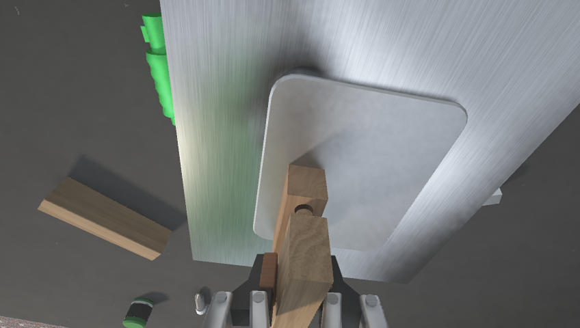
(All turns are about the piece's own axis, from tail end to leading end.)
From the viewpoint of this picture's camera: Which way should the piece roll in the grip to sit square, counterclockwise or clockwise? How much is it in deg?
counterclockwise, 10°
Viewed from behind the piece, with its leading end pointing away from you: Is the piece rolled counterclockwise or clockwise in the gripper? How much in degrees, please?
clockwise, 10°
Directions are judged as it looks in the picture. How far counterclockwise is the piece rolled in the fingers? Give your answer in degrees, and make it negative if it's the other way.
-10
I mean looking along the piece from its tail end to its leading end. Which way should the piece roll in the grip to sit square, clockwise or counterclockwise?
counterclockwise
